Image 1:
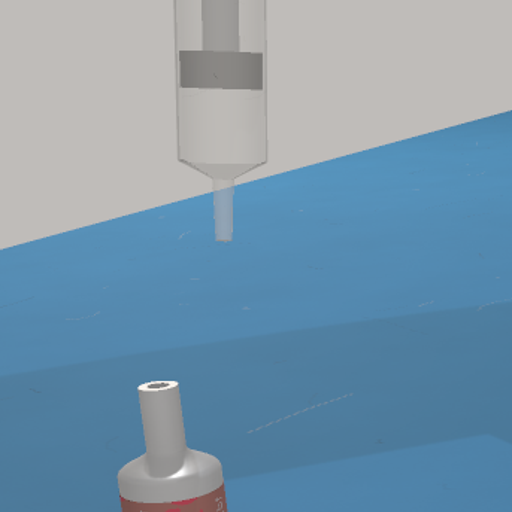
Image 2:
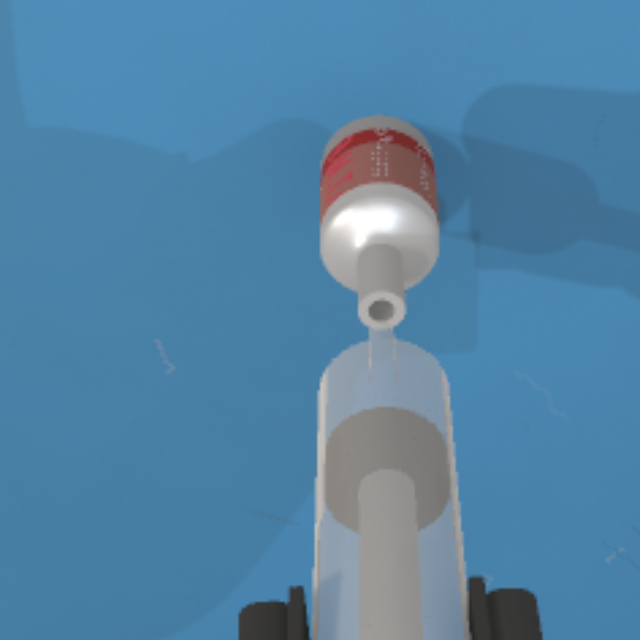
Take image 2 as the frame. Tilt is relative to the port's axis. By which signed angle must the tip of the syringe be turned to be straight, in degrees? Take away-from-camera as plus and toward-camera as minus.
-6°
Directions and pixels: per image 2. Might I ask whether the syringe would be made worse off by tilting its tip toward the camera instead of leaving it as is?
No
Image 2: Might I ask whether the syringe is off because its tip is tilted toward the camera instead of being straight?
No
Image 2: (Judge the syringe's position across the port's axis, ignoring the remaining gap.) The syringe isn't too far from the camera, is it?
No, it isn't.
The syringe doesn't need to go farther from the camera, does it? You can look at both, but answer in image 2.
Yes, it does.
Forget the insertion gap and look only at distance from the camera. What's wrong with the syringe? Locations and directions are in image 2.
Too close to the camera.
